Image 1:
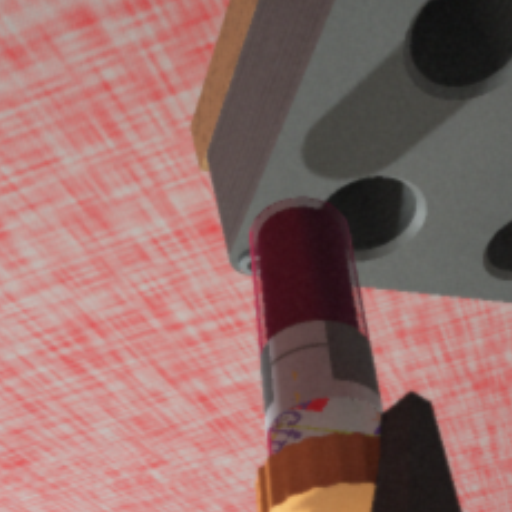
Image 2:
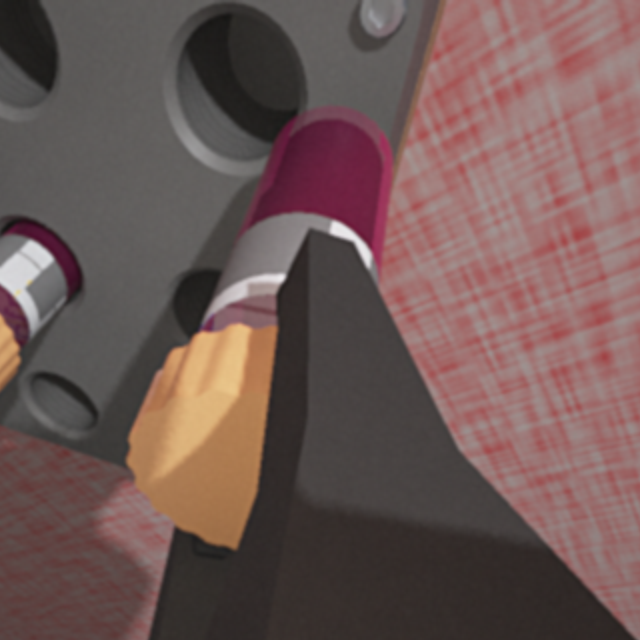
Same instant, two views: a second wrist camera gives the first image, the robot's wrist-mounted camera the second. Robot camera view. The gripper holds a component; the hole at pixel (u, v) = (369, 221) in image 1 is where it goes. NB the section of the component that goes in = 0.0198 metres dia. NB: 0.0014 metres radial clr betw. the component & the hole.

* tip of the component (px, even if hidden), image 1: (299, 233)
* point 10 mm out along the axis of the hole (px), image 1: (381, 254)
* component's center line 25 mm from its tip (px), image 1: (312, 327)
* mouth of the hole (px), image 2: (233, 96)
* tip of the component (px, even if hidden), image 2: (329, 170)
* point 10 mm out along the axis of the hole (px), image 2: (212, 117)
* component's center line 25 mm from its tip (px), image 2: (307, 256)
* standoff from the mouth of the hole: 0.0106 m
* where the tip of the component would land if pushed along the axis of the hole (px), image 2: (344, 145)
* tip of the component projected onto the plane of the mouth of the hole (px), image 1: (288, 195)
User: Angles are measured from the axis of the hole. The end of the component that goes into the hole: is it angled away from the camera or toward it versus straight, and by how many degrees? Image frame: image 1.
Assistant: Away from the camera, 6°
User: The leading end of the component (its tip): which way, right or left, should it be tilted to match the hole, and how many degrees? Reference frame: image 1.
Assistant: Left, 5°
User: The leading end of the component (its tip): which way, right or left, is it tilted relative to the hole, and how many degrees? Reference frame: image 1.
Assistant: Right, 5°
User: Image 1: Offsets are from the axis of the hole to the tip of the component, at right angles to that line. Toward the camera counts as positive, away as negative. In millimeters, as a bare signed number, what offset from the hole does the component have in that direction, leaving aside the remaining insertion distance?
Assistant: 14.6
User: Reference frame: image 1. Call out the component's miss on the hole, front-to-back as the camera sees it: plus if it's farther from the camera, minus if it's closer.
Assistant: -14.6 mm
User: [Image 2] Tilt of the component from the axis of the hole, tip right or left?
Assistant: left
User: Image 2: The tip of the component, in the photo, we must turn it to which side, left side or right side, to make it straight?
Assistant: right
